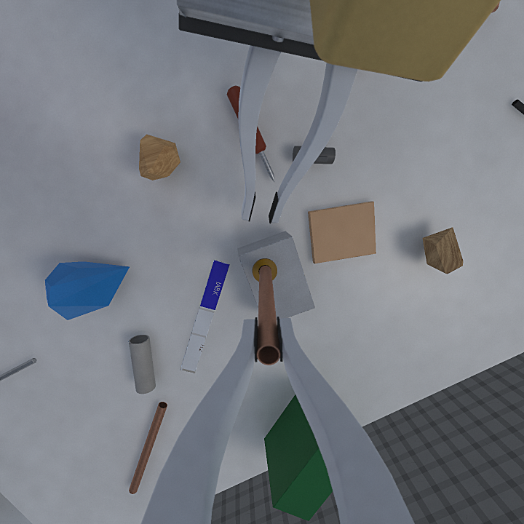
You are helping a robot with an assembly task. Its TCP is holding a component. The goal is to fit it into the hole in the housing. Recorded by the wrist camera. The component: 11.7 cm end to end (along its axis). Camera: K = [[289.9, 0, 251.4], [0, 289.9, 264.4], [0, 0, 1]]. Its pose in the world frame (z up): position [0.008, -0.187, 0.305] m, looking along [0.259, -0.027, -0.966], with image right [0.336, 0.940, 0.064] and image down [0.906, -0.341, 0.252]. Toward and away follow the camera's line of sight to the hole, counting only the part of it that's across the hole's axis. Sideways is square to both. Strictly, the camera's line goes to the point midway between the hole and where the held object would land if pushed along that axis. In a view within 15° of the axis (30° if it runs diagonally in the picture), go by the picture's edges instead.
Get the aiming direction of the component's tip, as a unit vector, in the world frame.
[0.02, 0.10, -1.00]

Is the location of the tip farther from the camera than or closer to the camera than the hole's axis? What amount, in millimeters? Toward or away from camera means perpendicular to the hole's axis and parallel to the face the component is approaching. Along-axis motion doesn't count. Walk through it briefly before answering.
Tip at [265, 271], hole at [264, 271]
Gap along the axis ≈ 8.9 mm
Pushed straight in, it lands at [264, 268]
Its miss has a component of 3.0 px closer to the camera
Scale that way ≈ 1.17 px/mm
Offset = 3.0 / 1.17 = 2.6 mm
So: Closer, 2.6 mm

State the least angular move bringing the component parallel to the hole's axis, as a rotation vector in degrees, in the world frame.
[-6, 1, 0]

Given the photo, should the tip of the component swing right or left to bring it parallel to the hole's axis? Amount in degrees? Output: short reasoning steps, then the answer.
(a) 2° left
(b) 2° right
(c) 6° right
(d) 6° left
Tip at [265, 271]
50 mm back along its center line: [266, 294]
If it were straight, that would be at [274, 293]
The difference has a component of 7.7 px left
At about 1.61 px/mm, that's 7.7 / 1.61 = 4.8 mm
Its tail end leans asin(4.8 / 50) = 6° that way, so its tip points right
So: d

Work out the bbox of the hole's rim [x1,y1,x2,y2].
[258, 264, 271, 277]

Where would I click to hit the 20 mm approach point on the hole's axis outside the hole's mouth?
[267, 278]

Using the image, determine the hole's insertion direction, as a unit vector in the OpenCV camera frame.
[-0.06, -0.25, 0.97]

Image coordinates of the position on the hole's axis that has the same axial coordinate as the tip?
[266, 274]
